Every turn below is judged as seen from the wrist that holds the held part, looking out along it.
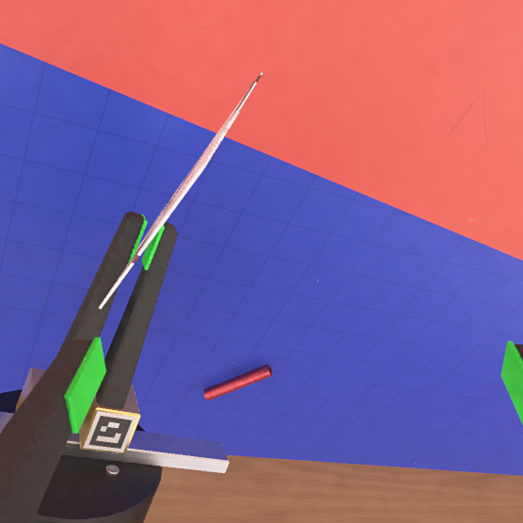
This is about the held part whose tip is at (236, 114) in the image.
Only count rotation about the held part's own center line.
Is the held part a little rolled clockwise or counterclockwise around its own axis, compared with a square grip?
Counterclockwise
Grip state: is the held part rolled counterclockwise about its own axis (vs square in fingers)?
Yes
